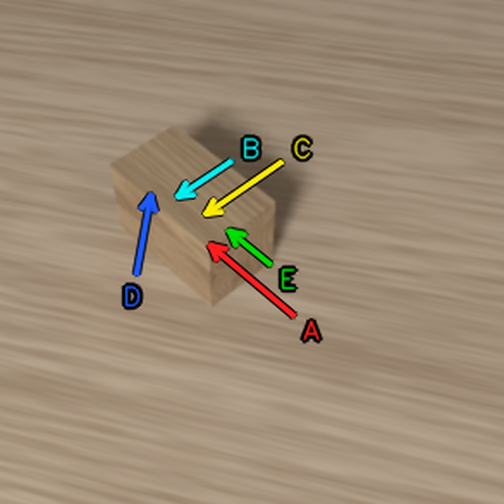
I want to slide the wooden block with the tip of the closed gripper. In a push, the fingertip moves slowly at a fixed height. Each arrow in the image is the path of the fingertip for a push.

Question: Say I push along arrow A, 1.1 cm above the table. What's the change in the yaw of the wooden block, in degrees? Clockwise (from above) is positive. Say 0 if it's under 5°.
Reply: 0
